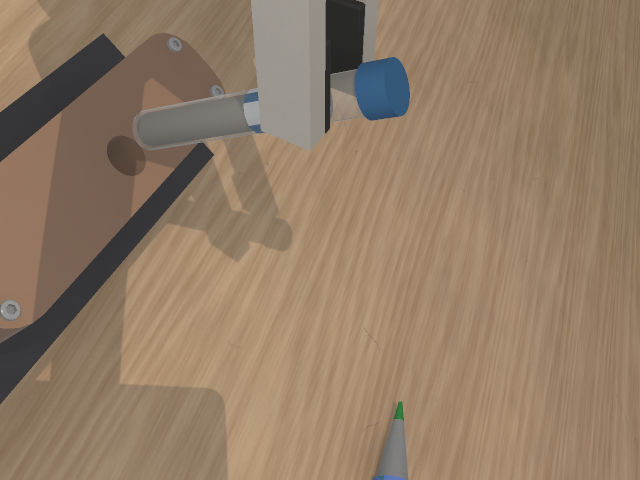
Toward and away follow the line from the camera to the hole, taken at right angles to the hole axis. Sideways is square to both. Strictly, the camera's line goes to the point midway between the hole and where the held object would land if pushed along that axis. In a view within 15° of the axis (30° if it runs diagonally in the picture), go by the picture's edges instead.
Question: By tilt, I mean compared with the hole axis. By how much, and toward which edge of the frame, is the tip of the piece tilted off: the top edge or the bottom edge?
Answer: 21° toward the top edge

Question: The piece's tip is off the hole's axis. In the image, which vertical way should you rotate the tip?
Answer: Down

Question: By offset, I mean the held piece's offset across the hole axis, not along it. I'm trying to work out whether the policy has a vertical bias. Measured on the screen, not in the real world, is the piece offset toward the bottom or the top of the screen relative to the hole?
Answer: Top

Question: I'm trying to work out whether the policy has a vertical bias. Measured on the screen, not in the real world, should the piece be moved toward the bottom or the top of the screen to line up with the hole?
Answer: Bottom

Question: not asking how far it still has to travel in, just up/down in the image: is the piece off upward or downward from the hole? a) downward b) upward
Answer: b

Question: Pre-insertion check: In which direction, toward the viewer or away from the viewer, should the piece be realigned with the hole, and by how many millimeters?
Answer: Toward the viewer, 2.4 mm
